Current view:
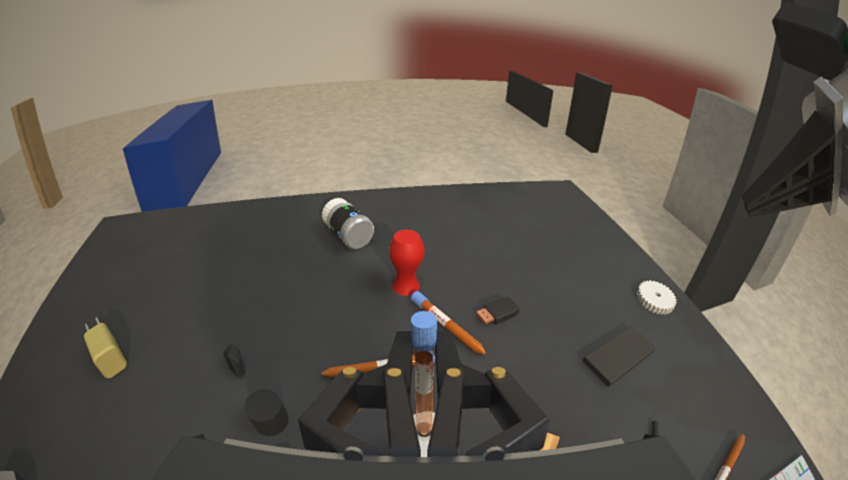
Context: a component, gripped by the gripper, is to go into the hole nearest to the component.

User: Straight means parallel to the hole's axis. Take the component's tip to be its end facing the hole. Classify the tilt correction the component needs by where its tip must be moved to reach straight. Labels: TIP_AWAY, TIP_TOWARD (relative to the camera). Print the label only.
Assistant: TIP_AWAY
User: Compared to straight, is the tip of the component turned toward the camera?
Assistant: Yes
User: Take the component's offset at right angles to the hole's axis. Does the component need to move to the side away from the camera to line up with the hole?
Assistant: Yes
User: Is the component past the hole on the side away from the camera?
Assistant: No
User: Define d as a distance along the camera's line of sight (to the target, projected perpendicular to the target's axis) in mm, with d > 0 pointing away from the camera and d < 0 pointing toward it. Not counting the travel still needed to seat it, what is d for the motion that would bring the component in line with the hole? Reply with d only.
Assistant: 5.5
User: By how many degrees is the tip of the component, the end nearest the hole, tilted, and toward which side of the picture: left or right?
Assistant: 2.9° to the right
